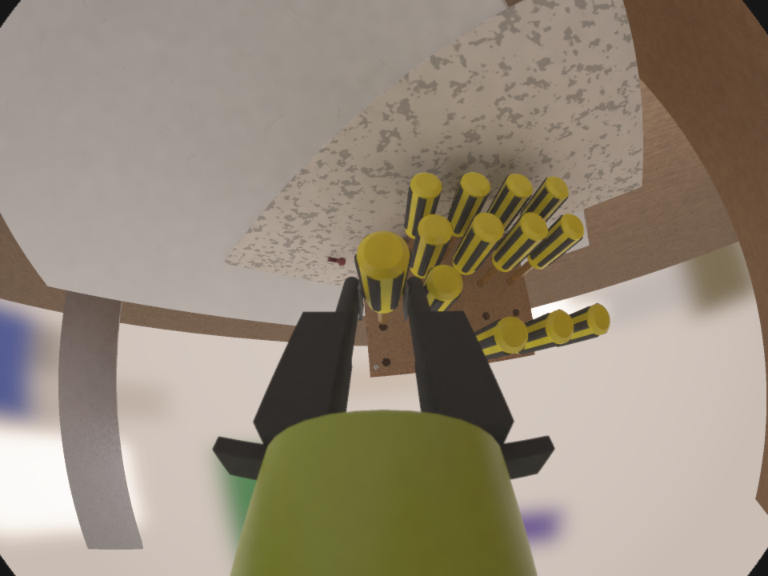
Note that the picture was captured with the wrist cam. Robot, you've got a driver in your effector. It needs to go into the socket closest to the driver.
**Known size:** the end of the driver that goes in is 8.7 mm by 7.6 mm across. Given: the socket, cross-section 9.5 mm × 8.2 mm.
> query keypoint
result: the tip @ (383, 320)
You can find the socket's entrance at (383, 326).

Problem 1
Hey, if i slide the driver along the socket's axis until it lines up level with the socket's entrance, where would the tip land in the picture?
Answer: (383, 327)

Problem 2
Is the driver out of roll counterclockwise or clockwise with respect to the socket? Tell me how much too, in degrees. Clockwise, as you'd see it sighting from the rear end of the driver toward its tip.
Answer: Can't tell exactly from this view: probably between 22 degrees clockwise and 6 degrees counterclockwise. I'd look again from closer, or from another side.

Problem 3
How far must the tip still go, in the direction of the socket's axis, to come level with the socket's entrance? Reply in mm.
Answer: Hard to tell when looking along the axis: roughly 20 to 50 mm. A look from the side would settle it.

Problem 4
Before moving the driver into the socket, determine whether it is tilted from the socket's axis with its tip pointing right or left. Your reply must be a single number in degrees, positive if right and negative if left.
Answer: 0

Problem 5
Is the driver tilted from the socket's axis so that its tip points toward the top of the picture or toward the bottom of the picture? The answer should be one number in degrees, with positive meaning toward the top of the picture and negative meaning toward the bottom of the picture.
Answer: 0

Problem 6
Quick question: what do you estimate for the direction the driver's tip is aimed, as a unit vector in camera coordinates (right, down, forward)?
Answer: [0.01, 0.29, 0.96]

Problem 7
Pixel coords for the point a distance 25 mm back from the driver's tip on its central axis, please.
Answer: (383, 314)

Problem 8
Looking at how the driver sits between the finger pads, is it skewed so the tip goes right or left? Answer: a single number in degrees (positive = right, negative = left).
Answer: 0
